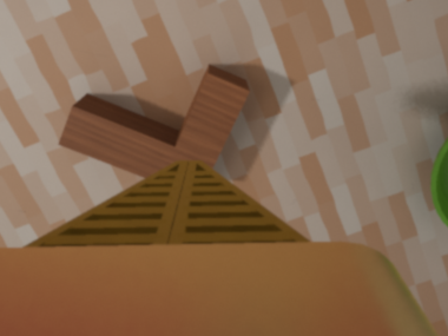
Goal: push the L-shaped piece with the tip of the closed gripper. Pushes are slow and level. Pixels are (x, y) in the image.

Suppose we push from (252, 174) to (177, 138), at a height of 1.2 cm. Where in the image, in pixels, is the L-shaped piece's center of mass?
(166, 133)

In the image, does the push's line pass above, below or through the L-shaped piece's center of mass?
Through it

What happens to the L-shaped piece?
It slides along with almost no turn.
